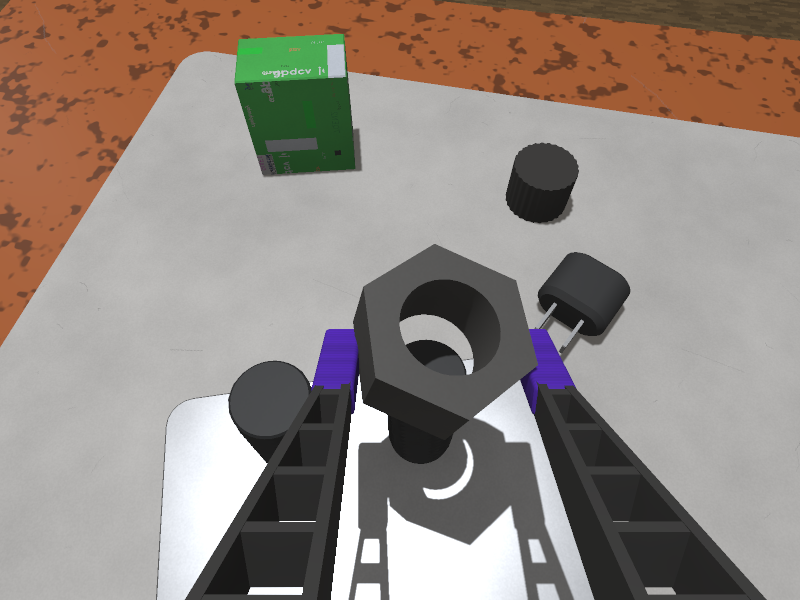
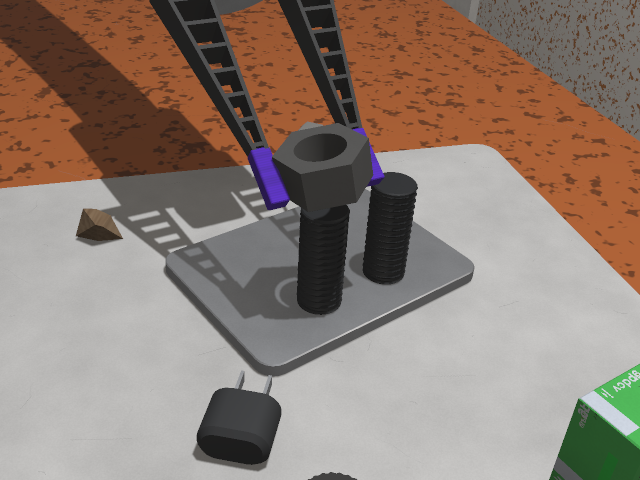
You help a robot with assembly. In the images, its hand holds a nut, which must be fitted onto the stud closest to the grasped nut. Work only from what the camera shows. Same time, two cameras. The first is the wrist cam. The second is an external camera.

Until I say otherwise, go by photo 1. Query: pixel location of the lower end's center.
(429, 356)
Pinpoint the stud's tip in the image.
(426, 375)
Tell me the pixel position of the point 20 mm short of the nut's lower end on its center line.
(450, 326)
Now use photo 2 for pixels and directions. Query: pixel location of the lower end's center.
(326, 185)
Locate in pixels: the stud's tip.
(325, 208)
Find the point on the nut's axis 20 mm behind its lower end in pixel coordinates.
(320, 148)
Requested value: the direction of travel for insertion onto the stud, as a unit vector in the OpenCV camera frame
[-0.05, 0.82, 0.57]
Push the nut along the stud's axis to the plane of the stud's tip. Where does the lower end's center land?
(325, 208)
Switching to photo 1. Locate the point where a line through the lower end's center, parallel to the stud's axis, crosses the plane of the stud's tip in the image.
(427, 375)
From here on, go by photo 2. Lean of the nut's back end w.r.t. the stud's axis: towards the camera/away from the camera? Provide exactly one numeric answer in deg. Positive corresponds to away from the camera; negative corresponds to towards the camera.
-3
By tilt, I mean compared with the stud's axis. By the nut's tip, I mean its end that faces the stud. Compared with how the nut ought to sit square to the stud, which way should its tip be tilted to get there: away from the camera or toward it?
Toward it
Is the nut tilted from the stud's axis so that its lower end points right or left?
Right
